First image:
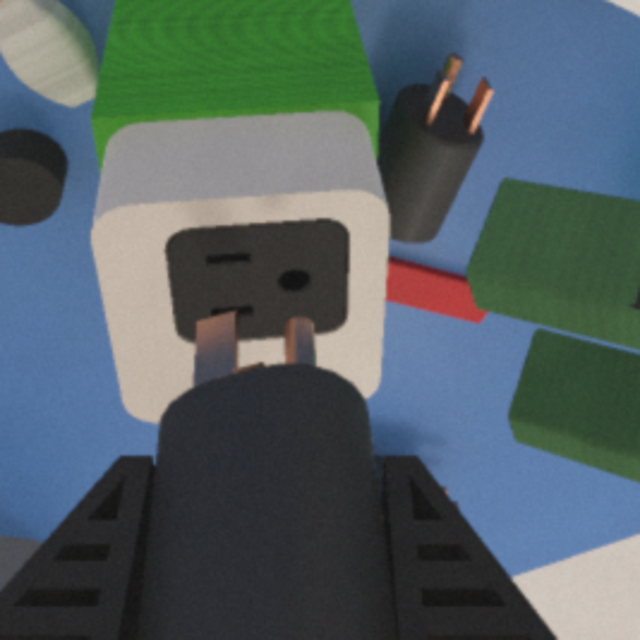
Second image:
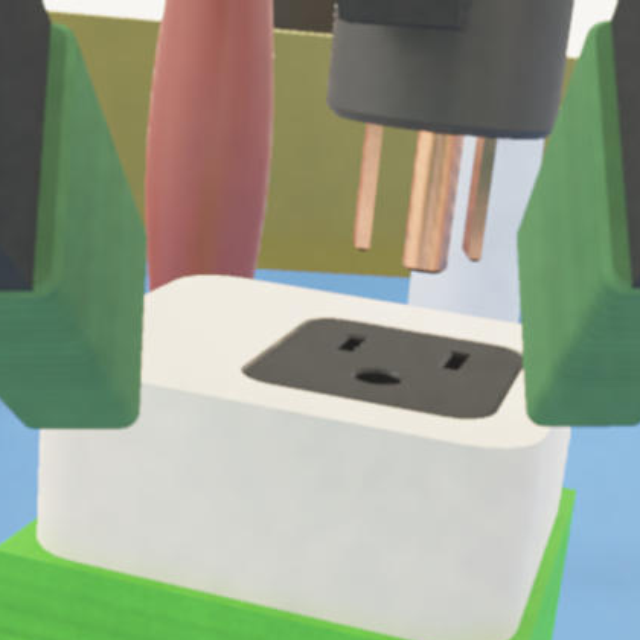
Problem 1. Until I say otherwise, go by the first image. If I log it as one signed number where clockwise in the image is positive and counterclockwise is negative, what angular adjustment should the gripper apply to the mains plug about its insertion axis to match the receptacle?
18°

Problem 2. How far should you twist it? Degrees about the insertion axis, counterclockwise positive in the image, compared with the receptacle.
-18

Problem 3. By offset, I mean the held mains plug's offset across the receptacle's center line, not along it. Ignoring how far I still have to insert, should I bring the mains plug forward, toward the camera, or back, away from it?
I should bring it back.

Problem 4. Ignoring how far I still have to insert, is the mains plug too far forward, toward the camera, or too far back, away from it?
It's too far forward.

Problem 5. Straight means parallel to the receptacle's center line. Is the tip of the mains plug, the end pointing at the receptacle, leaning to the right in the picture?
Yes

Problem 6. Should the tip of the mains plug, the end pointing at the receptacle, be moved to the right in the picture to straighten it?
No
